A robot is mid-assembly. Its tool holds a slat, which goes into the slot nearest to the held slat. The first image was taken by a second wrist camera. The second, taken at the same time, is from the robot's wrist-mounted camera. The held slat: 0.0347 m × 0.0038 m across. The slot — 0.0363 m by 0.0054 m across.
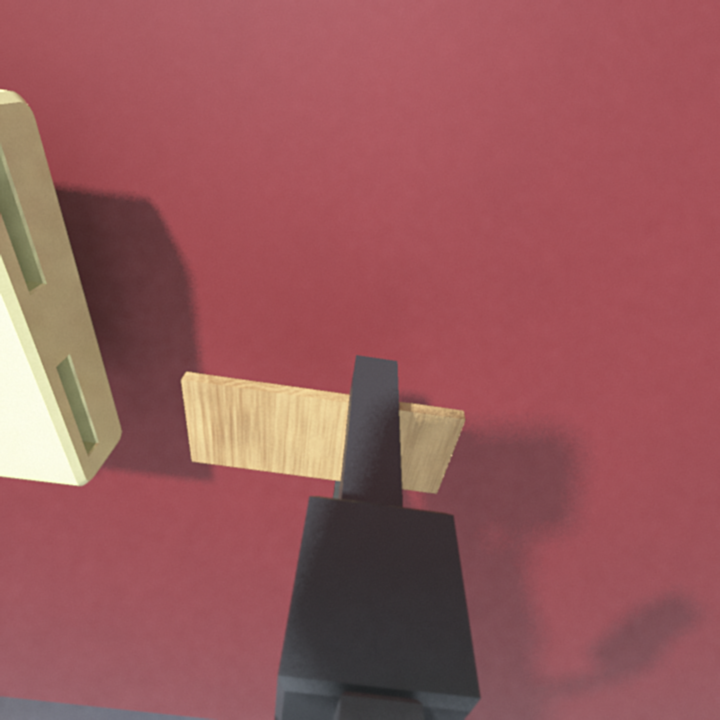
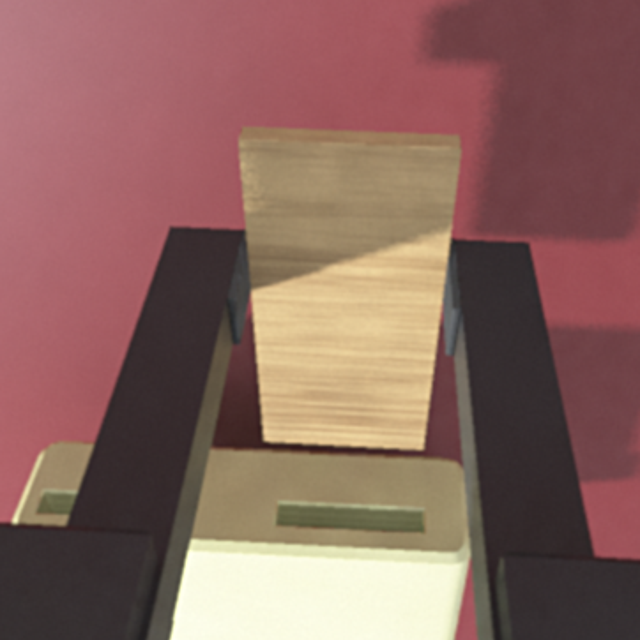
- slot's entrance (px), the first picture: [79, 408]

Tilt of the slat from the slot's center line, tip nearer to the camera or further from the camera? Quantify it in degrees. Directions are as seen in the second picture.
0.0°
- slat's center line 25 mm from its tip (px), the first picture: [269, 430]
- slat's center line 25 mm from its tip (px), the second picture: [345, 366]
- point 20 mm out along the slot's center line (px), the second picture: [350, 472]
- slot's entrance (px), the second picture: [349, 517]
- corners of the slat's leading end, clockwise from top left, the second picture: [266, 425], [422, 434], [422, 450], [264, 441]
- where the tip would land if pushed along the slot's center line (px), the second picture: [344, 516]
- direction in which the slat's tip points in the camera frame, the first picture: [-0.99, -0.14, -0.04]
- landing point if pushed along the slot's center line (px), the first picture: [78, 405]
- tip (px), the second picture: [343, 437]
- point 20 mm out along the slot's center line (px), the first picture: [144, 417]
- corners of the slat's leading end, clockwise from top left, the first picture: [186, 371], [195, 452], [191, 461], [180, 379]
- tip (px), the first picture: [189, 419]

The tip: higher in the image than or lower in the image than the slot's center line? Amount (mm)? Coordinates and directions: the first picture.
higher, 1 mm

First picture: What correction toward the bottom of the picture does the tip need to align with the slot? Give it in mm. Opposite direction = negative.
1

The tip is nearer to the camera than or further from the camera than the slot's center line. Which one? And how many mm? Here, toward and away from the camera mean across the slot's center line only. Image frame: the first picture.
nearer, 1 mm
